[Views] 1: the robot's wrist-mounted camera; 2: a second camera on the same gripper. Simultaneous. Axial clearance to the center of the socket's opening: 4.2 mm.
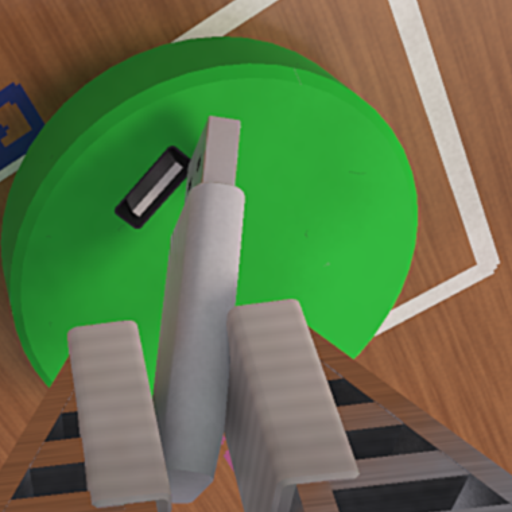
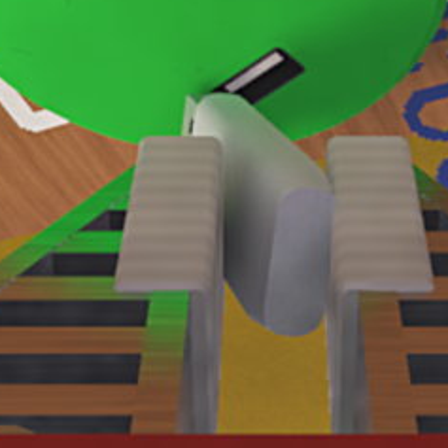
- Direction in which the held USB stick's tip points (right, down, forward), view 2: [-0.25, -0.16, 0.95]
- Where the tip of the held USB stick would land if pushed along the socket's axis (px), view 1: (205, 133)
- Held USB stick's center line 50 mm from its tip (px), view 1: (179, 475)
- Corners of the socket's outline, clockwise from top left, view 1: (171, 146), (194, 165), (138, 228), (115, 210)
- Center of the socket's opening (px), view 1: (154, 188)

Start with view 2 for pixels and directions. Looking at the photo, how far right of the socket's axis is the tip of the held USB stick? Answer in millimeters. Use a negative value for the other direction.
-6.9

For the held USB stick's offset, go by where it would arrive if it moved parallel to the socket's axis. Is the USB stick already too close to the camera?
No

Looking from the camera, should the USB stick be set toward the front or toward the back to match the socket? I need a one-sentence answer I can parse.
It should be set toward the front.
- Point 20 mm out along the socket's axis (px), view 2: (243, 194)

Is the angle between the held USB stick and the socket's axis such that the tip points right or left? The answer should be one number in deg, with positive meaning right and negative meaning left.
-14

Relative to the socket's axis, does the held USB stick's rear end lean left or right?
Right
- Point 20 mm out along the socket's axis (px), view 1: (188, 246)

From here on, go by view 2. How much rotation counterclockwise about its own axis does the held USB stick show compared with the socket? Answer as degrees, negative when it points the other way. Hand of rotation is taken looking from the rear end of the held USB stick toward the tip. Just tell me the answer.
35

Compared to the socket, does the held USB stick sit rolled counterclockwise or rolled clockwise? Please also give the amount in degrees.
Counterclockwise, 35°

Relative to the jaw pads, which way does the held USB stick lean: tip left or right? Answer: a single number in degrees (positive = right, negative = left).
-15
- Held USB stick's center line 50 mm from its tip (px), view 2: (297, 257)
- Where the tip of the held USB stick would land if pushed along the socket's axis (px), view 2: (200, 115)
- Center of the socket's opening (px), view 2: (257, 81)
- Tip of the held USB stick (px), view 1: (213, 143)
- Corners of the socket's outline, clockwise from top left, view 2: (211, 92), (278, 48), (304, 69), (237, 112)

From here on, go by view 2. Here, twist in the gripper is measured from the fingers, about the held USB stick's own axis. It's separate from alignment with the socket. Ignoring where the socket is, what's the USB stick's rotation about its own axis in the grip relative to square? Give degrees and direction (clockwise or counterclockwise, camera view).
8° clockwise

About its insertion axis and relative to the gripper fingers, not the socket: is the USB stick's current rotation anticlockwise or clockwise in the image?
clockwise

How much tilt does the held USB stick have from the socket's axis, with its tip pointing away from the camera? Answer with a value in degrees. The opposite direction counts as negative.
35
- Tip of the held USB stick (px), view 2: (197, 137)
